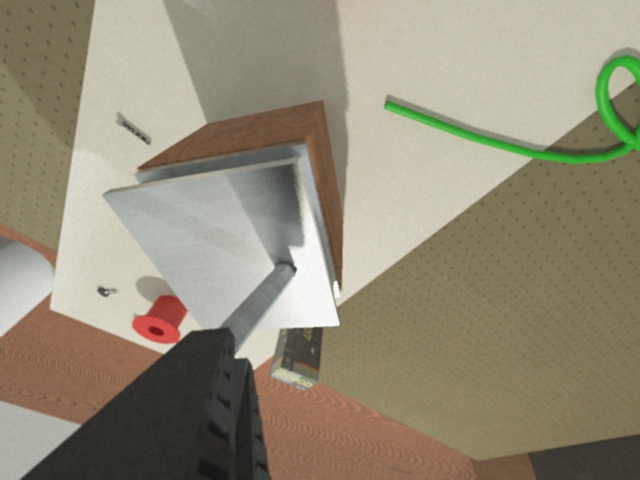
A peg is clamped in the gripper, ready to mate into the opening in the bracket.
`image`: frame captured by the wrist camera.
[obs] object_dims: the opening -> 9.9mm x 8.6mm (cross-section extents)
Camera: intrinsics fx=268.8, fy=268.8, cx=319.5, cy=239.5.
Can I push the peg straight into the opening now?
No. Tilt the peg's rear end 17° right and 6° to the far side, pivoting on its tip. Then slide it straight in.
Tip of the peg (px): (285,272)
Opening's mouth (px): (285,269)
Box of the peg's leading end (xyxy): [275, 264, 295, 281]
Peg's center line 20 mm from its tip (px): (257,305)
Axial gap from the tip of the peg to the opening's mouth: 1.8 mm
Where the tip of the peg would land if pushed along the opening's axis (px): (286,269)
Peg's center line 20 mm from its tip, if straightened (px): (274,315)
